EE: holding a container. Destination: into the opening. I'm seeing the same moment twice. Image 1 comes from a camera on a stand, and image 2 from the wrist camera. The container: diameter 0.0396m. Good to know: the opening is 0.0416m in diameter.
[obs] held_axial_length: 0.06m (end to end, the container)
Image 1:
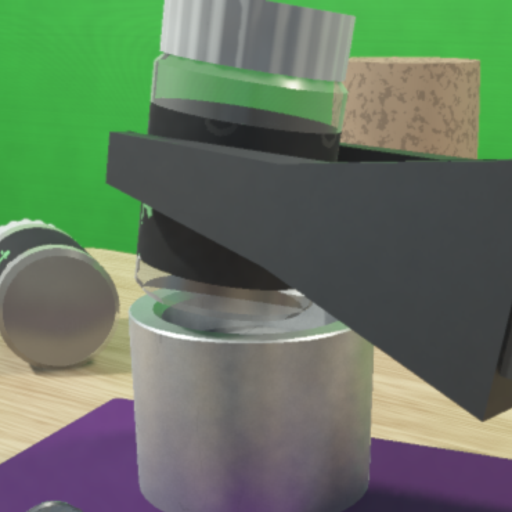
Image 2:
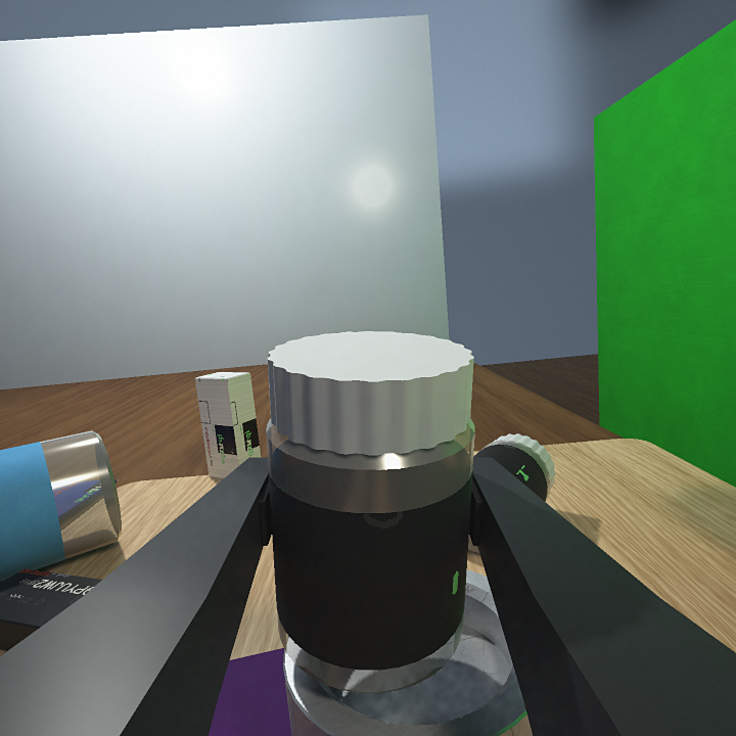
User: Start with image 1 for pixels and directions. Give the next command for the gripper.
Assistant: Tilt the container's top 9° left, pivoting on its leading end. Shift the container 6 mm right and 7 mm farther from the camera. Then guide it straight in.
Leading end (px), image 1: (223, 296)
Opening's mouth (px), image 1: (252, 306)
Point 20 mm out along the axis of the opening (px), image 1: (251, 217)
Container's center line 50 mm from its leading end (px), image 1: (254, 54)
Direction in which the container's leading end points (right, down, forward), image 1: [-0.15, 0.90, 0.42]
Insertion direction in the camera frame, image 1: [0.00, 0.91, 0.42]
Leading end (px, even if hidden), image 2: (370, 618)
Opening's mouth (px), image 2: (413, 634)
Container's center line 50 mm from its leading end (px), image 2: (370, 402)
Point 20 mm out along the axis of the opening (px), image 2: (406, 548)
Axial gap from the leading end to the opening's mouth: 4 mm
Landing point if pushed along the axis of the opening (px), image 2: (372, 634)
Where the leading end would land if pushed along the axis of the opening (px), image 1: (224, 313)

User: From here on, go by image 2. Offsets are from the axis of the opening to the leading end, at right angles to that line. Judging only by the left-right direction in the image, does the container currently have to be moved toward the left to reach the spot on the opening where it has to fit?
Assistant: No
